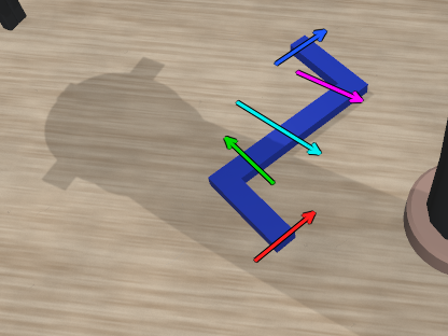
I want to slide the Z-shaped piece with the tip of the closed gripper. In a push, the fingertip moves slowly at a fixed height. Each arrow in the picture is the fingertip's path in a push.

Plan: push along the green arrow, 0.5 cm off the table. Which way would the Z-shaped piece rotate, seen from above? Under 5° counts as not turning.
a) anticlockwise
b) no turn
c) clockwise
c
